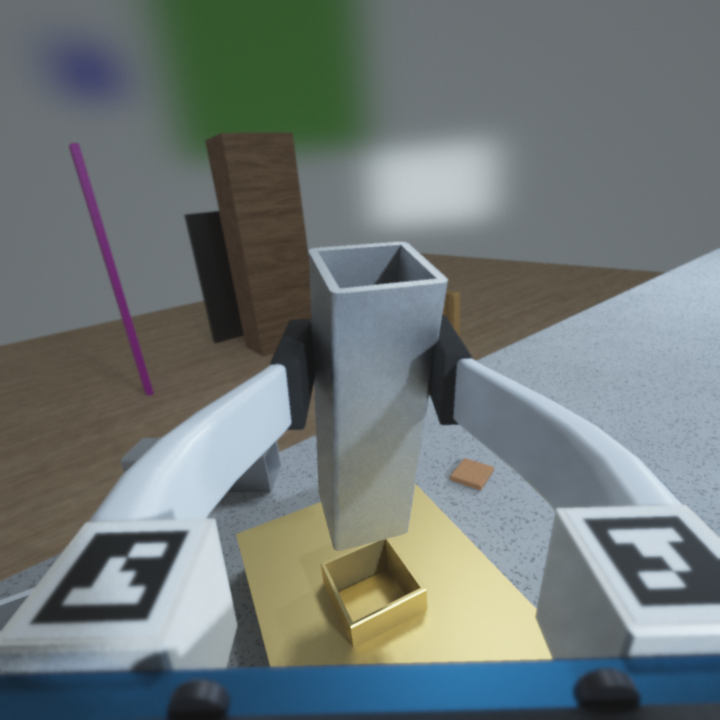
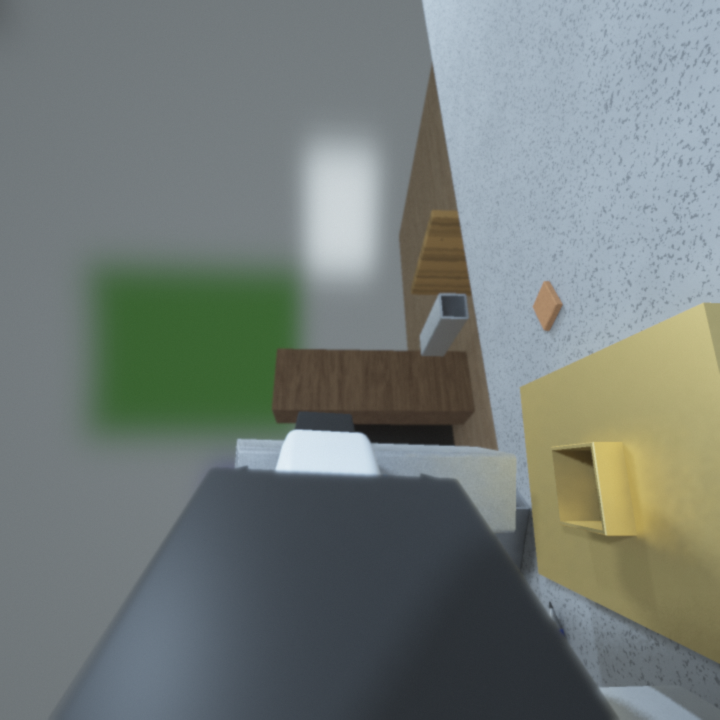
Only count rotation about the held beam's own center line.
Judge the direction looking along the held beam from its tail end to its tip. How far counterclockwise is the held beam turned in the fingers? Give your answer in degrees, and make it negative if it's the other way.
16
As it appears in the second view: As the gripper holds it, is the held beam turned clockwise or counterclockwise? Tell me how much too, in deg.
counterclockwise, 16 degrees
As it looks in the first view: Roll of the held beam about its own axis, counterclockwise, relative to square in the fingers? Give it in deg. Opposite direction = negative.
16
